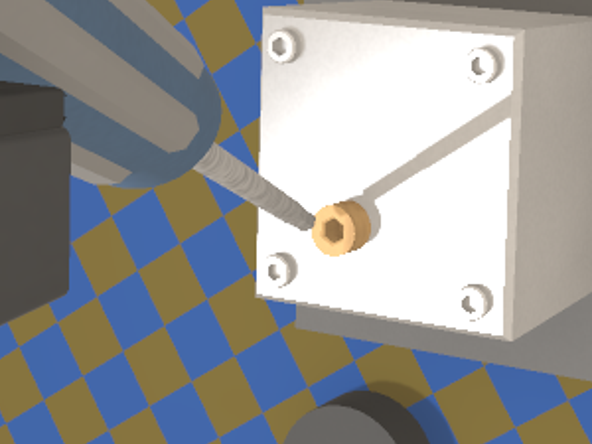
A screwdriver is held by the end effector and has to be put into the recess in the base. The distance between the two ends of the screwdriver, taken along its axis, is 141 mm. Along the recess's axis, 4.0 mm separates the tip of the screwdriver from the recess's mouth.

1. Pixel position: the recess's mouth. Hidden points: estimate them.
(332, 231)
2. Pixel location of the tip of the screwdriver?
(305, 221)
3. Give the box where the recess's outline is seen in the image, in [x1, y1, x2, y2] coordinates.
[322, 219, 342, 243]
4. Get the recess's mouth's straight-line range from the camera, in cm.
18.5 cm
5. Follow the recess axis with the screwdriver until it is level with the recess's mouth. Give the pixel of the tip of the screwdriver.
(323, 215)
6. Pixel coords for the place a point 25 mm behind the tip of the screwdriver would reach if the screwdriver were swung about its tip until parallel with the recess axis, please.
(167, 265)
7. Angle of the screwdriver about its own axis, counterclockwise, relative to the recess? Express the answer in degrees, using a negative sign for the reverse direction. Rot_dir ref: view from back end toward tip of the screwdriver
0
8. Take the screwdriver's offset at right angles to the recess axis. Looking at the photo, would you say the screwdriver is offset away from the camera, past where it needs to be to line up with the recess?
Yes
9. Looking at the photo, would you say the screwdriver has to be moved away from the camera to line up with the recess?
No
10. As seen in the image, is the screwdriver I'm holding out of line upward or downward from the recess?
upward
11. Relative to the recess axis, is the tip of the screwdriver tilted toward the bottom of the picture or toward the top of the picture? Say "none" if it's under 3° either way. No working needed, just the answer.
down
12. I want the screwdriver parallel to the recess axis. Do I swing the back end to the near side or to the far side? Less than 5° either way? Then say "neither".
far side
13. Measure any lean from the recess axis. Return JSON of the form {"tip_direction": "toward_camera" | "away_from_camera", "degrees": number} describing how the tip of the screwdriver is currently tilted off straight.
{"tip_direction": "away_from_camera", "degrees": 34}
